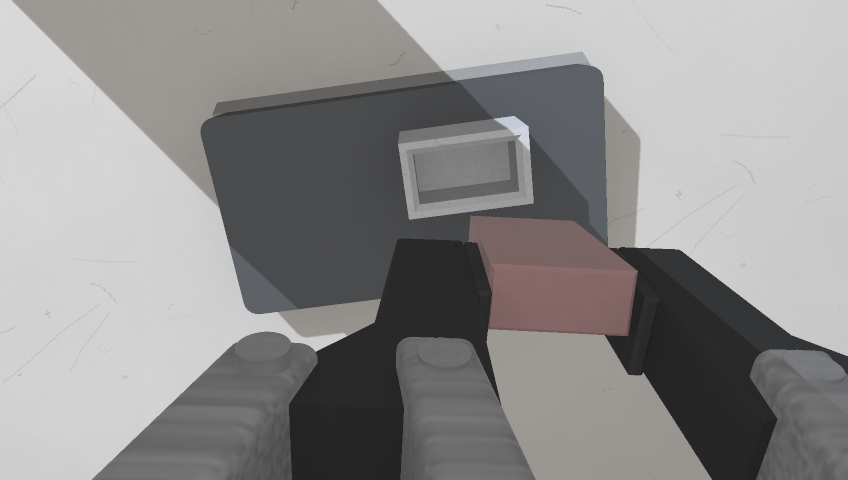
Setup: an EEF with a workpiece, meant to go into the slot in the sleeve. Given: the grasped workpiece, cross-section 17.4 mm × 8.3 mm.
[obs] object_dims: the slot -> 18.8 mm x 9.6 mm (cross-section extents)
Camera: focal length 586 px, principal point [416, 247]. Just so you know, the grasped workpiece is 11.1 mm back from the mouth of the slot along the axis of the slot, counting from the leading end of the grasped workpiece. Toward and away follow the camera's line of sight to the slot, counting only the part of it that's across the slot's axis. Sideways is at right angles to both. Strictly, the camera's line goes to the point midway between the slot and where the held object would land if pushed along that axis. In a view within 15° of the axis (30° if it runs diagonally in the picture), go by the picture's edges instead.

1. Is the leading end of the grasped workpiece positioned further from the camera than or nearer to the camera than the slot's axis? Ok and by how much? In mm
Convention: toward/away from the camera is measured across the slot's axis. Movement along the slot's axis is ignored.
12 mm further
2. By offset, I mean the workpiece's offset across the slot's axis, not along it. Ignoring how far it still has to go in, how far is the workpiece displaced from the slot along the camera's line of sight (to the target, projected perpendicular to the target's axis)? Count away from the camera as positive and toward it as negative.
+12 mm
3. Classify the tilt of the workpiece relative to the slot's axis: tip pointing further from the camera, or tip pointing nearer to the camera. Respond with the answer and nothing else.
further
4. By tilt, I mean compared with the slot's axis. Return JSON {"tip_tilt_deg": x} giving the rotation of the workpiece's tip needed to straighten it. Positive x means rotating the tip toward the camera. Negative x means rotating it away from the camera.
{"tip_tilt_deg": 6}
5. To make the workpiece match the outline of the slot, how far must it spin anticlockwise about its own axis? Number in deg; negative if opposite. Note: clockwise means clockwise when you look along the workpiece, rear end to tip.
10
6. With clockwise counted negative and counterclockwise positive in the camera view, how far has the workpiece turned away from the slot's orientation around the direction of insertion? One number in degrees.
-10°
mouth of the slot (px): [467, 174]
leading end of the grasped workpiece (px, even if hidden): [519, 241]
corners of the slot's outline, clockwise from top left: [412, 155], [516, 141], [520, 192], [419, 206]
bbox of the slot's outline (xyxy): [412, 141, 520, 206]
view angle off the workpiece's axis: 16°
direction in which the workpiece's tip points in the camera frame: [0.01, -0.24, 0.97]
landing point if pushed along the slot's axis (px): [509, 222]
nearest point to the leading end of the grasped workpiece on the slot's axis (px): [473, 188]
